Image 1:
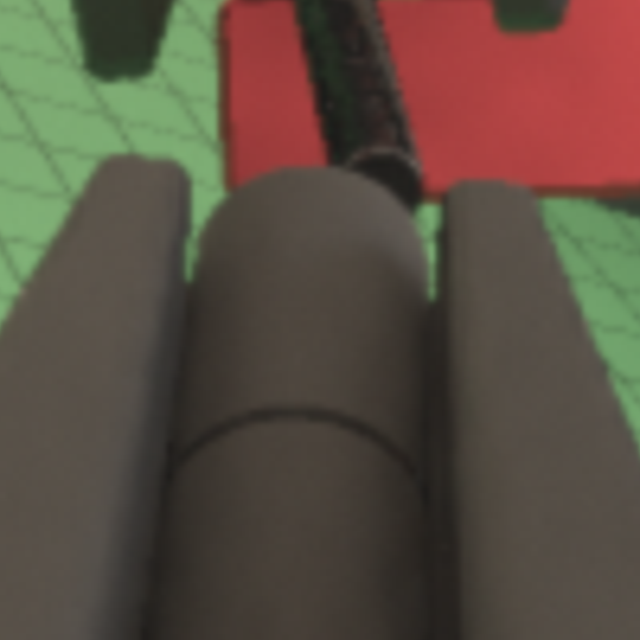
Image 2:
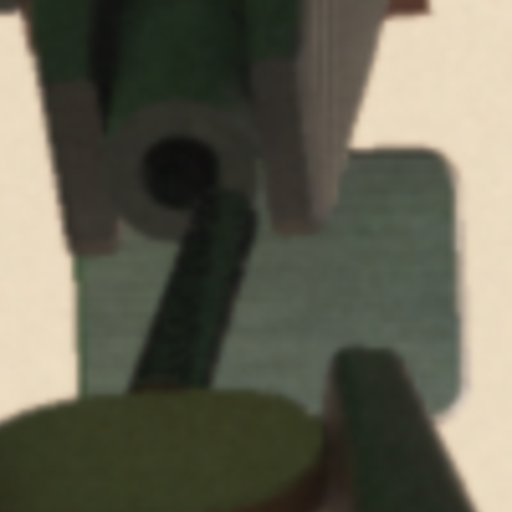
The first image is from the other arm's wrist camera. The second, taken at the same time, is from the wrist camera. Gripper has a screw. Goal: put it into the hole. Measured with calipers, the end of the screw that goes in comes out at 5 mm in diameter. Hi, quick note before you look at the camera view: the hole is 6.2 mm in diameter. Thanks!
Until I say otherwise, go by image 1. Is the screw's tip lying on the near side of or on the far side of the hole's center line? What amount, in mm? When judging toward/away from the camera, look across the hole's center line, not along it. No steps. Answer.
0.9 mm to the near side
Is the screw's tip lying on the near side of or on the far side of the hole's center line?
Near side
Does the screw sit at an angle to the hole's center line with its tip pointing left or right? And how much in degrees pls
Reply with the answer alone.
7 degrees right
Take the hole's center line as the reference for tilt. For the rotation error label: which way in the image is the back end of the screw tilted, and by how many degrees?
Left, 7°
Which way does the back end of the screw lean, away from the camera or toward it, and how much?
Away from the camera, 2 degrees.
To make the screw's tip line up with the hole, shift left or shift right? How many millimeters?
3.3 mm left
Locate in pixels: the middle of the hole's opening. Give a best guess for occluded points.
(311,268)
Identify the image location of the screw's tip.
(380,192)
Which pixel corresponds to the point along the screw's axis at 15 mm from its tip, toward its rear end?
(351,74)
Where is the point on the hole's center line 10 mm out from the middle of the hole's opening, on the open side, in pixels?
(317,175)
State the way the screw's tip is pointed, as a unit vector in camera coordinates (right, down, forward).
[0.20, 0.46, -0.86]
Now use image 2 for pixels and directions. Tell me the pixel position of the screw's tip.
(226,218)
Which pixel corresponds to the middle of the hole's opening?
(180,173)
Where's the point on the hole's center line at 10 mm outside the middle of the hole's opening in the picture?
(177,229)
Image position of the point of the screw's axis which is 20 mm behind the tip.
(185,340)
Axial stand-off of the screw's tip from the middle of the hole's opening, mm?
6.7 mm
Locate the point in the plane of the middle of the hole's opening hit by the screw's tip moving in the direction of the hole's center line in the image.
(226,181)
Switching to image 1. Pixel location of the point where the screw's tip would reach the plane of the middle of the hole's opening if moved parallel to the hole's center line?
(378,255)
